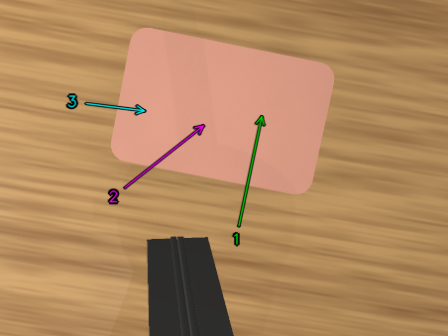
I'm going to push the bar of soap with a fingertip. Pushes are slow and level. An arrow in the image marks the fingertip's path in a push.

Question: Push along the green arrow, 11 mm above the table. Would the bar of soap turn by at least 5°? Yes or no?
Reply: Yes

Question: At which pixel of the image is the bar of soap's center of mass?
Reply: (216, 116)

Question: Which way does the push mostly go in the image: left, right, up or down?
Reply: up
